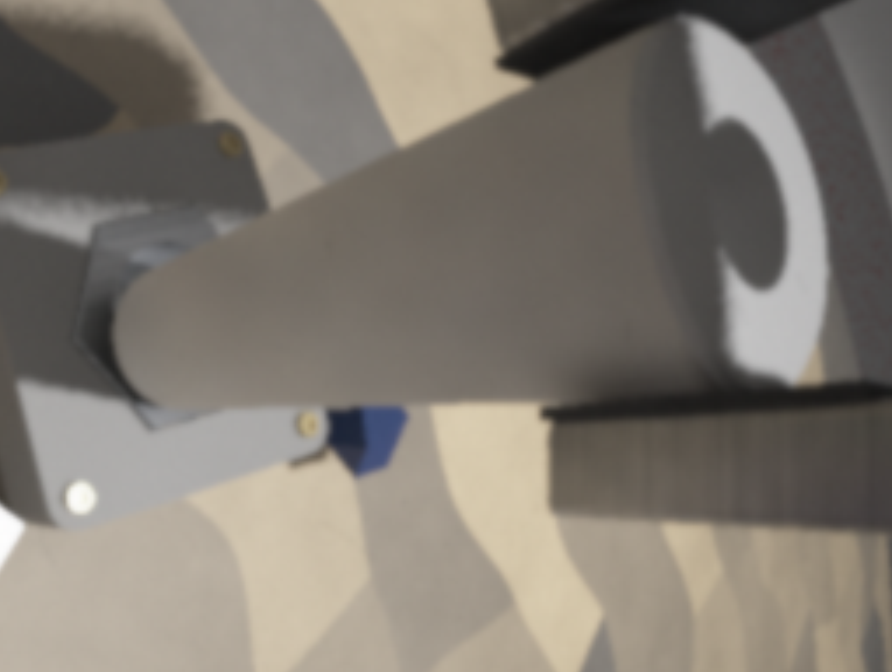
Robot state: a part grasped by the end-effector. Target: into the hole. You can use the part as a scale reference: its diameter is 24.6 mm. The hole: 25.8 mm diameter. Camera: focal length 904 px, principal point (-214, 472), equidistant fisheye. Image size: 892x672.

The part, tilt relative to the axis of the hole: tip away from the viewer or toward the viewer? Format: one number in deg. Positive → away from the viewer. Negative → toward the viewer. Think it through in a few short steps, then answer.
Tip at (182, 336)
50 mm back along its center line: (331, 300)
If it were straight, that would be at (383, 282)
The difference has a component of 50.3 px toward the viewer
At about 5.76 px/mm, that's 50.3 / 5.76 = 8.7 mm
Its rear end leans asin(8.7 / 50) = 10° that way, so its tip points away from the viewer
So: +10

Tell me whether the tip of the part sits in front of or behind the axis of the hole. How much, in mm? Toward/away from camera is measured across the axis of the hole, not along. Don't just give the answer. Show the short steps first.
Tip at (182, 336), hole at (178, 313)
Gap along the axis ≈ 6.0 mm
Pushed straight in, it lands at (164, 341)
Its miss has a component of 21.0 px toward the viewer
Scale that way ≈ 4.75 px/mm
Offset = 21.0 / 4.75 = 4.4 mm
So: 4.4 mm in front

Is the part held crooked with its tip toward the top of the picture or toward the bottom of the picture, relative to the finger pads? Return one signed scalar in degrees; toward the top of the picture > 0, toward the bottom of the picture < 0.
+3
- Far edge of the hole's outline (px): (234, 297)
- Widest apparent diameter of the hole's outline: 147 px
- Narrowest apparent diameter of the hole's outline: 120 px
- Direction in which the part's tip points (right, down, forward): [0.07, -0.06, 1.00]
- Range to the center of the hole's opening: 16.3 cm
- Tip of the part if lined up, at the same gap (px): (196, 308)
